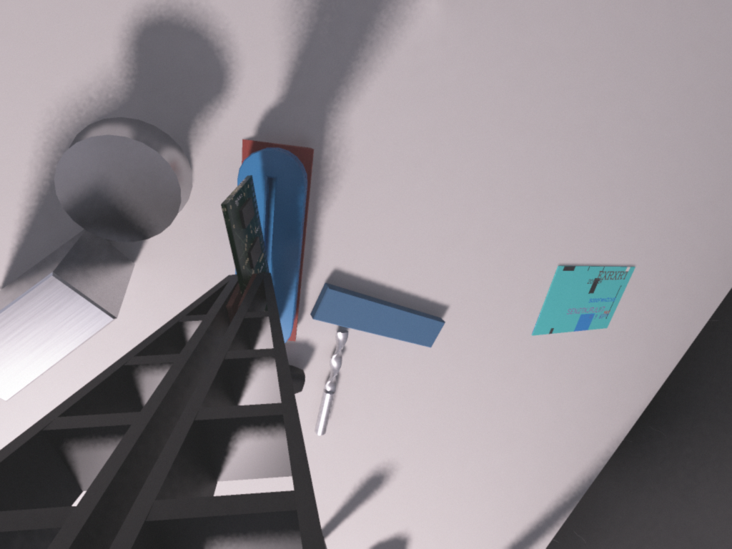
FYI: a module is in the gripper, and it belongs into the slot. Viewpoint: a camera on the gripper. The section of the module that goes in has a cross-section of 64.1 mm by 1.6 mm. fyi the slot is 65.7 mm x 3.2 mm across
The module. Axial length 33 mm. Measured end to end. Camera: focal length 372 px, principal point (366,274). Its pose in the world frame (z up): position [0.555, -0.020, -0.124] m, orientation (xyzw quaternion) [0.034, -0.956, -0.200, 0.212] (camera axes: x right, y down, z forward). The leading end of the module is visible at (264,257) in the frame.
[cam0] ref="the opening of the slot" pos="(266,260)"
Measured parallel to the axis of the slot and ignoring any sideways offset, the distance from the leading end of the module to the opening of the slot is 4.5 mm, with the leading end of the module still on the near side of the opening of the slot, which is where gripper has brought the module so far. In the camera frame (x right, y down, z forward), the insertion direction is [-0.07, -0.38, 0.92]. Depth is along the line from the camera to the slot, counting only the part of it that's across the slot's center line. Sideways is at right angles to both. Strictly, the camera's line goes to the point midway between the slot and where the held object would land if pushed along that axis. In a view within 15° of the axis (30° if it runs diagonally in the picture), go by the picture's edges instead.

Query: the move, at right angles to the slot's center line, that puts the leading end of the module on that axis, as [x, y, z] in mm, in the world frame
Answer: [0.0, 2.7, 0.0]
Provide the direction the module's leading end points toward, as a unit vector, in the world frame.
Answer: [-0.33, -0.11, -0.94]
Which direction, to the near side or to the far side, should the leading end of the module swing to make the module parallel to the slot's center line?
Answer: far side
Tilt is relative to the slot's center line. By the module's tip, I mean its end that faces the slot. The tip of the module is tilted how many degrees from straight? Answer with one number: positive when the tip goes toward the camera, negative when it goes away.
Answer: +6°
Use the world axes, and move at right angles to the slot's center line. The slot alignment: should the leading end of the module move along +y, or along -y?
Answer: +y
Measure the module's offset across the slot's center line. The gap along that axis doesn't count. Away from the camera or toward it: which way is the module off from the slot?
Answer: toward
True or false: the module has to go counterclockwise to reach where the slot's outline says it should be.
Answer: False.
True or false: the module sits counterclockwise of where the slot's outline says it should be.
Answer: True.
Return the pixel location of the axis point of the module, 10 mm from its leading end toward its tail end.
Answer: (259,269)
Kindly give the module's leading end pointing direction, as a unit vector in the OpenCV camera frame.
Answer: [-0.05, -0.48, 0.88]
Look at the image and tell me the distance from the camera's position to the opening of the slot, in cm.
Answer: 15.6 cm
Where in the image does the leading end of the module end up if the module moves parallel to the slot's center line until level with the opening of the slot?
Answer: (267,253)
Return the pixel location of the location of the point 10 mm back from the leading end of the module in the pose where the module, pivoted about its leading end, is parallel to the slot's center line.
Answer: (259,267)
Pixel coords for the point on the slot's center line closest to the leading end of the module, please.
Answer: (264,264)
